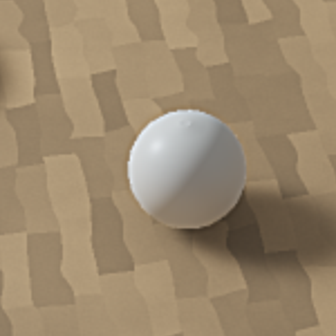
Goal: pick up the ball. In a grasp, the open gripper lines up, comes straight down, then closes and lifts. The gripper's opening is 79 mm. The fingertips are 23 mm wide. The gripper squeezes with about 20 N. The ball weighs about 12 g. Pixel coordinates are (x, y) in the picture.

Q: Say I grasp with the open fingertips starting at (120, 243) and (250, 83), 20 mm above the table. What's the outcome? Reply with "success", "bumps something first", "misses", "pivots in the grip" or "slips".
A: success
